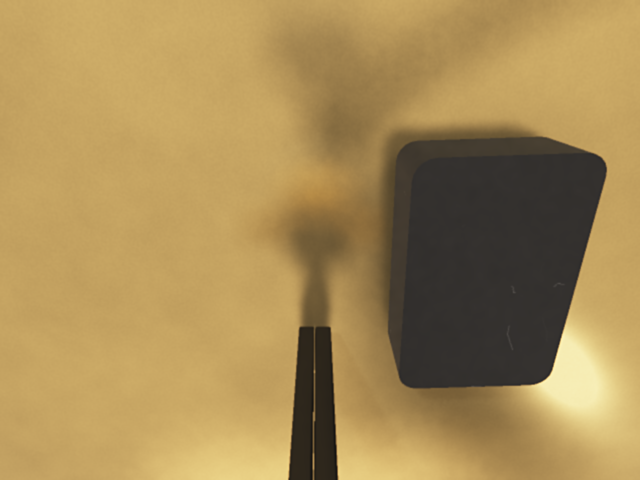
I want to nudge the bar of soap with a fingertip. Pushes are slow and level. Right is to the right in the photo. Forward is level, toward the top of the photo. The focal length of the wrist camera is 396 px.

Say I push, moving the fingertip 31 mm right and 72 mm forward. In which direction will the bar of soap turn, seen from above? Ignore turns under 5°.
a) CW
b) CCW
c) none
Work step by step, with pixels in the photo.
The push goes from (314, 337) to (407, 158).
In the photo, it goes mostly up.
The center of mass is at (476, 268). Projected to the push's height, it's at (469, 260).
The push's line passes left of the center of mass.
Pushing up, left of the center of mass, turns it clockwise.
Answer: a
